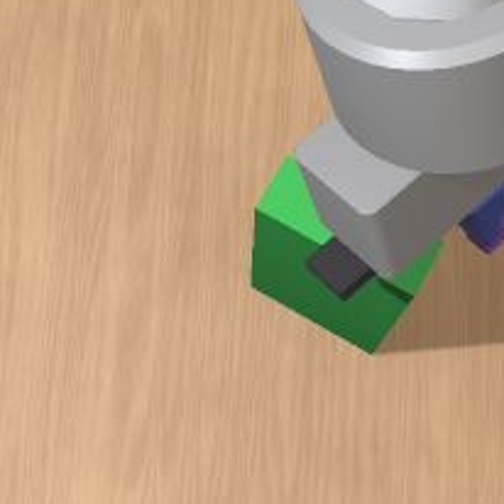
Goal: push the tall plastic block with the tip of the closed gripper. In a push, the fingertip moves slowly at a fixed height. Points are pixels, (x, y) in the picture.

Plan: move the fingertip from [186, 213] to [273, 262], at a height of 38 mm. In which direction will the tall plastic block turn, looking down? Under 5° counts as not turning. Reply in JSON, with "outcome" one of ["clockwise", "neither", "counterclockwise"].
{"outcome": "neither"}
